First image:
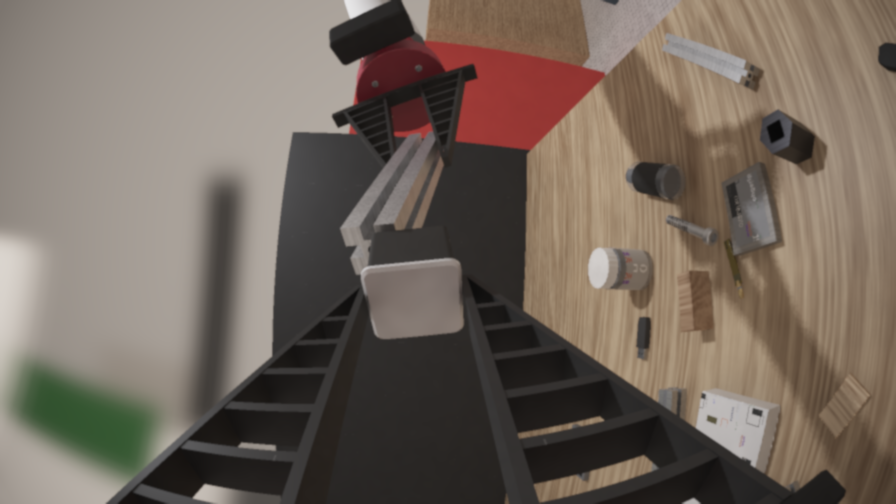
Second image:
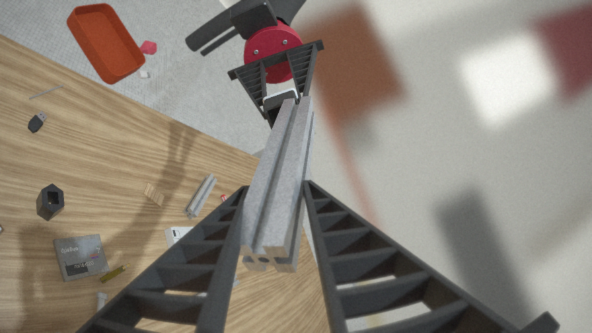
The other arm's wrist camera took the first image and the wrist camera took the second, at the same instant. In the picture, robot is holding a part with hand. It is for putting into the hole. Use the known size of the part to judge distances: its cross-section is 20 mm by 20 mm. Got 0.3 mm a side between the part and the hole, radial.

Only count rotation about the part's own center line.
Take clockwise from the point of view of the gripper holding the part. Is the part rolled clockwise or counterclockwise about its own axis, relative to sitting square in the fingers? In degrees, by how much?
counterclockwise, 9°
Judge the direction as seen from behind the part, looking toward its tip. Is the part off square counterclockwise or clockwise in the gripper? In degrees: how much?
counterclockwise, 9°
